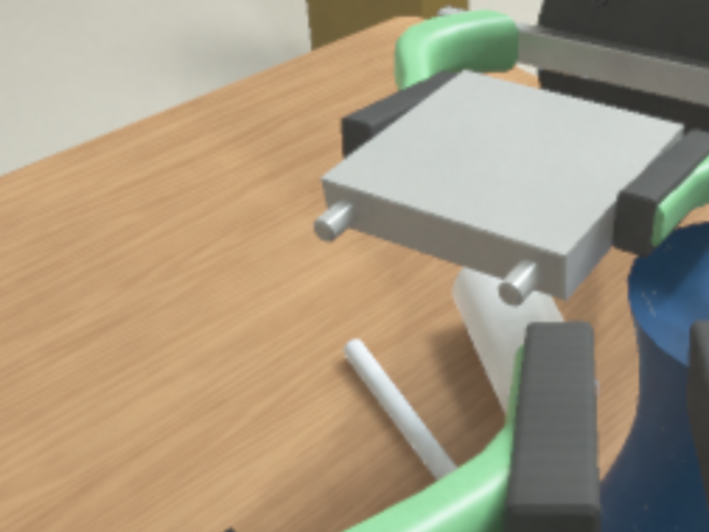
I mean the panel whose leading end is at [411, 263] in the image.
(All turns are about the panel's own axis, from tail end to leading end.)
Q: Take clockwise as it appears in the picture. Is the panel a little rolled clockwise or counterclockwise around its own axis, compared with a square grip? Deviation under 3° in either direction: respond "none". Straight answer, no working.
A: none
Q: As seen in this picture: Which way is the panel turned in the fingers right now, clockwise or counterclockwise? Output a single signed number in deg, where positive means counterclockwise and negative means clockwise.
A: 0
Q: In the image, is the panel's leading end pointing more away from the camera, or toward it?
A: Toward
